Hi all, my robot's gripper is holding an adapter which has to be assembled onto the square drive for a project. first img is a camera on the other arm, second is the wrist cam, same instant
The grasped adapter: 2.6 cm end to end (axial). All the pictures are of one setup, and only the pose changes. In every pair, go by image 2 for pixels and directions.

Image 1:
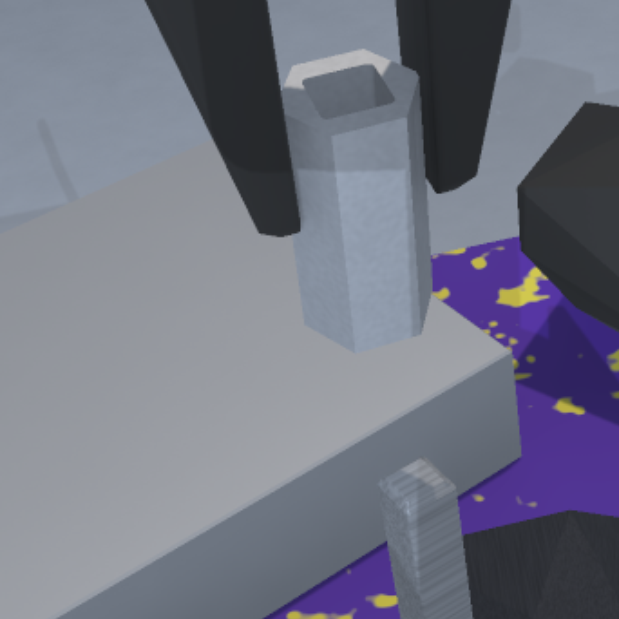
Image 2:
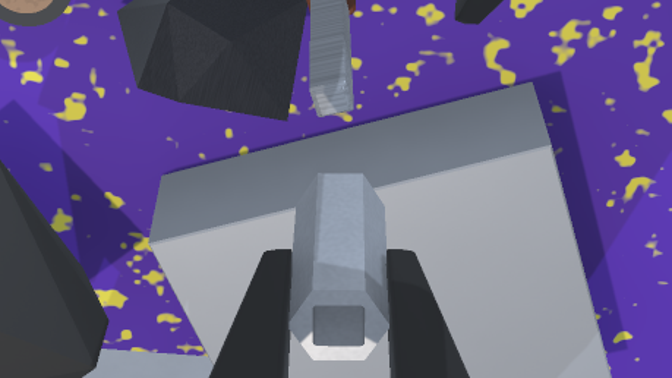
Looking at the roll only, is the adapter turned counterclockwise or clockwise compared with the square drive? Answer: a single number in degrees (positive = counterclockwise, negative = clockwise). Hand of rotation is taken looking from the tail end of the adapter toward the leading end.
-13.6
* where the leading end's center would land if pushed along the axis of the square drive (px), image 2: (338, 120)

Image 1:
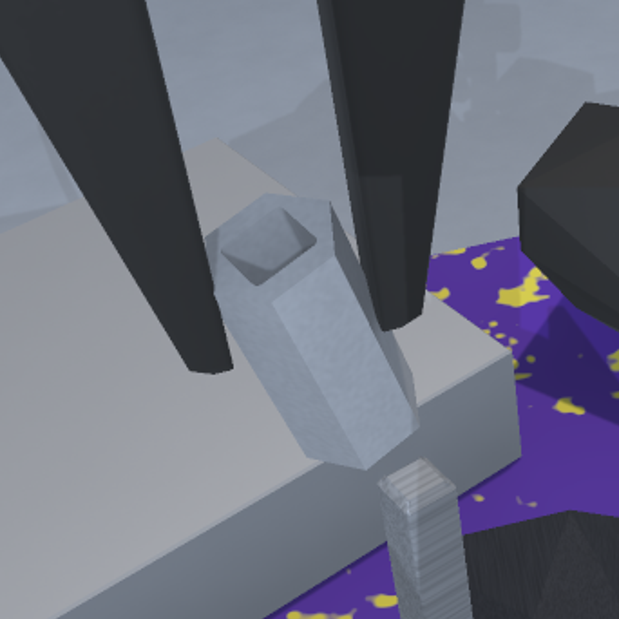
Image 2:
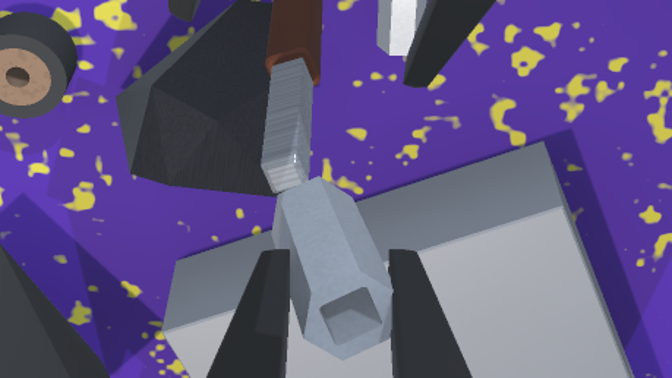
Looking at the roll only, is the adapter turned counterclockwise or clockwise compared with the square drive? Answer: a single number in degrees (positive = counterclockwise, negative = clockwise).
0.9
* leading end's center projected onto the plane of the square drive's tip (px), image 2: (313, 166)

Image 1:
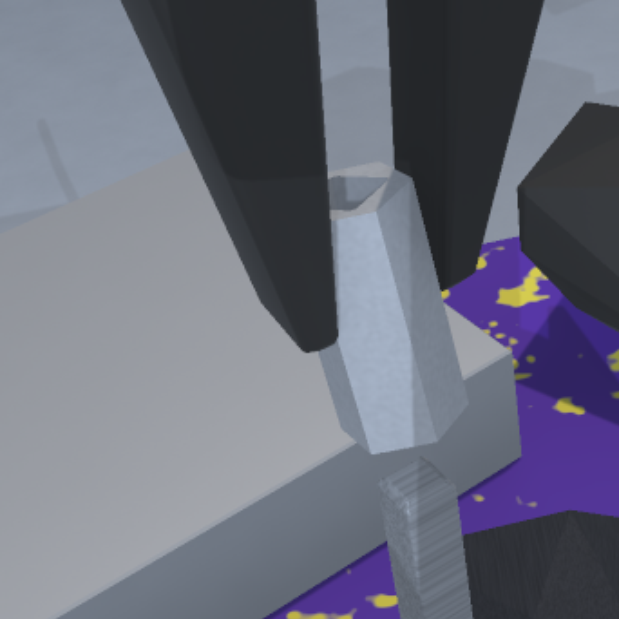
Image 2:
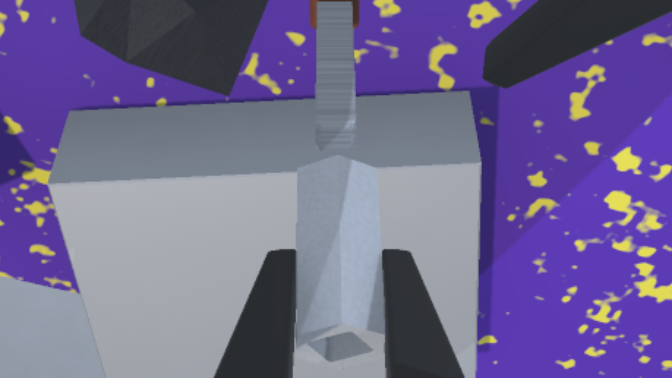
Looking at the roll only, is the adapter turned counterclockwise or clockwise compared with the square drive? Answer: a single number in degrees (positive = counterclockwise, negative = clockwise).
28.1
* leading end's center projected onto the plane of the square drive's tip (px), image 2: (335, 139)

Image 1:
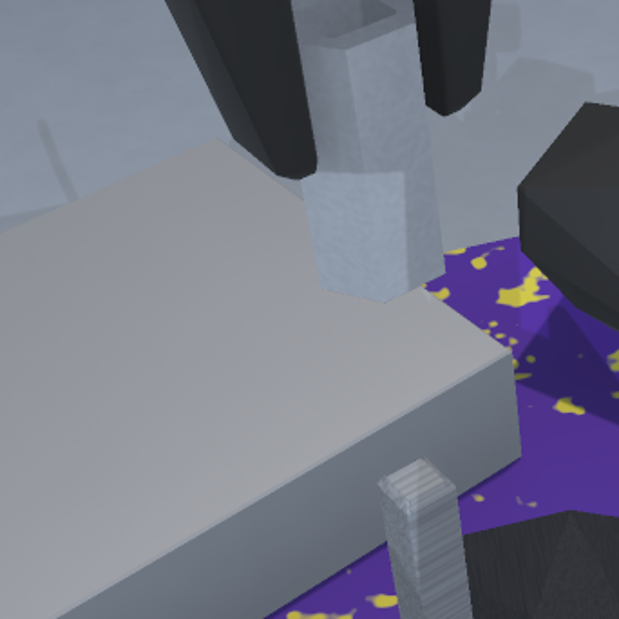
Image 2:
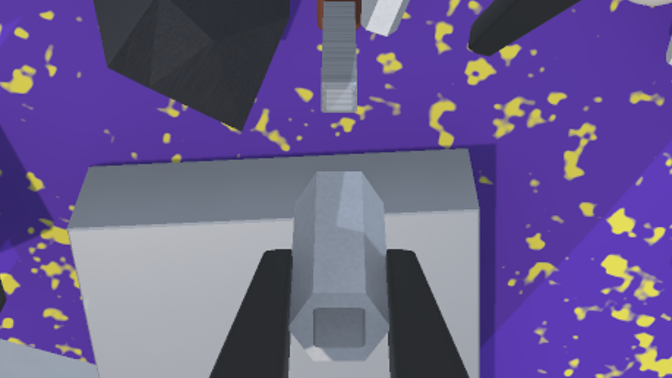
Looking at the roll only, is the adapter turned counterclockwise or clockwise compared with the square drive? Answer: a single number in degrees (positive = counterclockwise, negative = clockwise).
0.0
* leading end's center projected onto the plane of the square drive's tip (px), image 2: (339, 100)

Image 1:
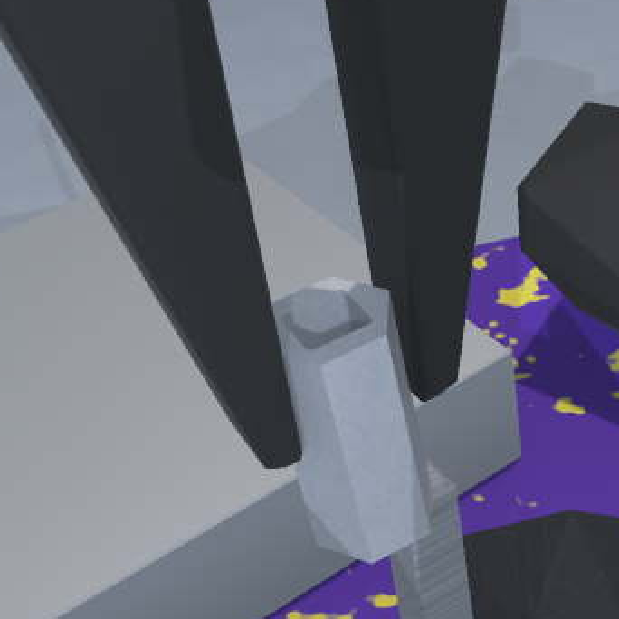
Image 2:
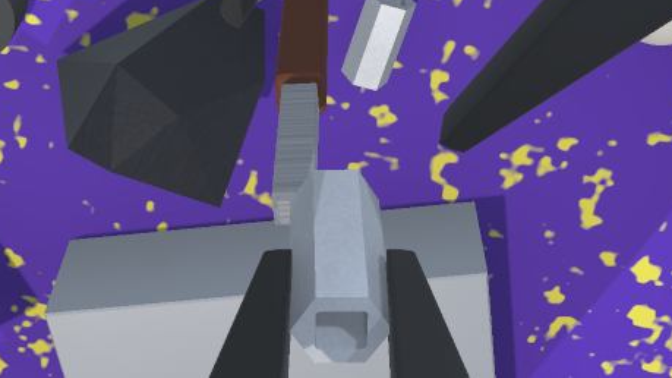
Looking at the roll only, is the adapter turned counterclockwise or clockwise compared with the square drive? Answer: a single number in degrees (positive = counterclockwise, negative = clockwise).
-4.6
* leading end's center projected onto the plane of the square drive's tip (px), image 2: (334, 197)
